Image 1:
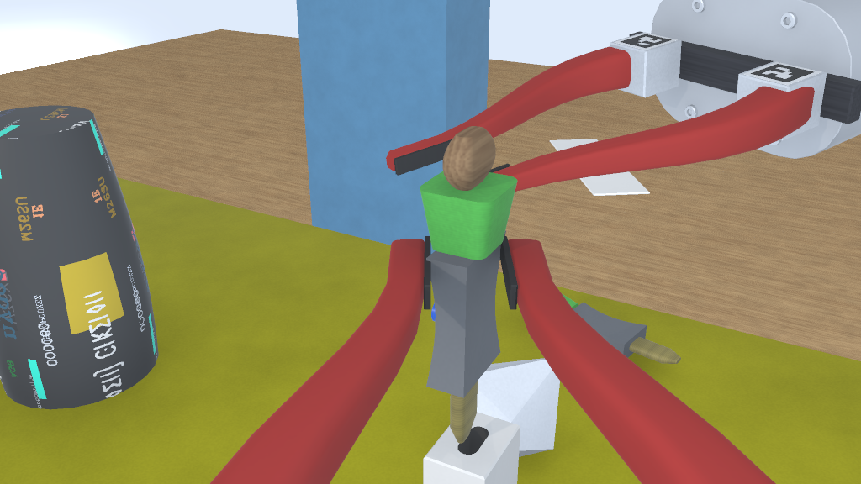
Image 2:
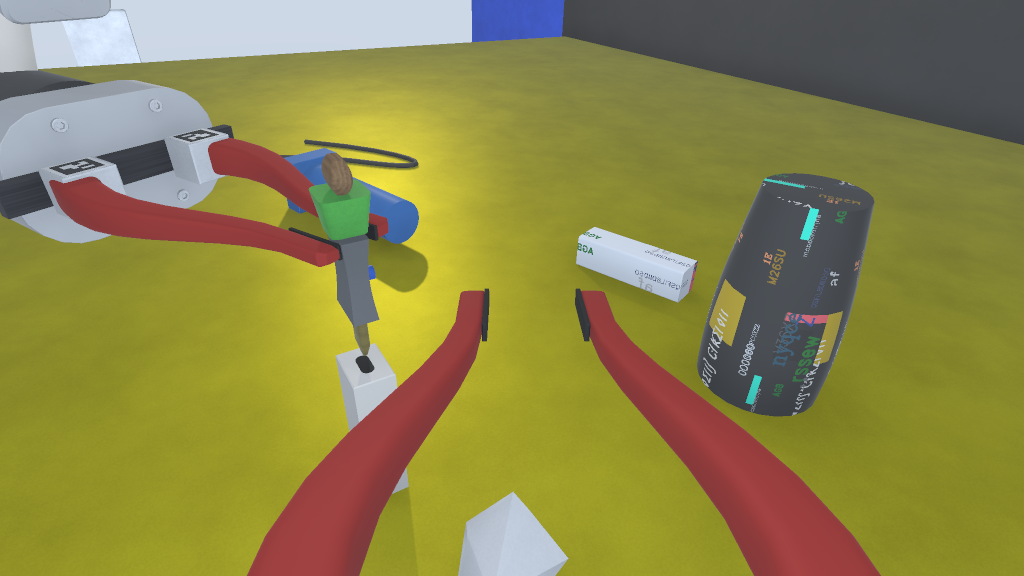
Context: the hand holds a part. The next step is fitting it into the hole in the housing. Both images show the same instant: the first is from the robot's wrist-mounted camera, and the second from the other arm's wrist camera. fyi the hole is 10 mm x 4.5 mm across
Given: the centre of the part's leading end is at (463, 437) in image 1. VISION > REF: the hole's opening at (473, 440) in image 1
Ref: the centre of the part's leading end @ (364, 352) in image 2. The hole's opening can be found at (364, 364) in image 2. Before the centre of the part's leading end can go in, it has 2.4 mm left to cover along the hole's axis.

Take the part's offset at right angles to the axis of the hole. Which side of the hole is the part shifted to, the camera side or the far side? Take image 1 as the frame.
The camera side, 2.3 mm.
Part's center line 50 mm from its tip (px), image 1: (468, 223)
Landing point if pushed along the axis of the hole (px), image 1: (462, 446)
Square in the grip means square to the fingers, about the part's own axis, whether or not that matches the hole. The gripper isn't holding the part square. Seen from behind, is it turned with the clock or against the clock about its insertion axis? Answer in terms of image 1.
It's turned with the clock.
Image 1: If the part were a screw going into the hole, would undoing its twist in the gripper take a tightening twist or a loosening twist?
It would take a loosening twist of 27.7 degrees.
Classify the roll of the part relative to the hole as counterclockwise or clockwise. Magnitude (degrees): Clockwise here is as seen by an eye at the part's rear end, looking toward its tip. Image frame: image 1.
0.0°
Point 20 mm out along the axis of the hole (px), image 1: (475, 362)
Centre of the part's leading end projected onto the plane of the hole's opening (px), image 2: (365, 358)
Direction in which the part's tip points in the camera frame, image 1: [0.00, 0.91, 0.42]
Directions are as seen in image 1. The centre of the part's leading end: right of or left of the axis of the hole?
Left
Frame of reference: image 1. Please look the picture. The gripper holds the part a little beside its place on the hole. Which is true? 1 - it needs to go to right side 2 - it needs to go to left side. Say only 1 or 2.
1
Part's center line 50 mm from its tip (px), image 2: (343, 216)
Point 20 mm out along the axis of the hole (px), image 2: (357, 314)
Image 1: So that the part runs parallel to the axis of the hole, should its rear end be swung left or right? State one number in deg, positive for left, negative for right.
0.1
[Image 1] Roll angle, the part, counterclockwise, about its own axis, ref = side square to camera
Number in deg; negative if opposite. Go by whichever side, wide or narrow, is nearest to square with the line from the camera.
-24.6
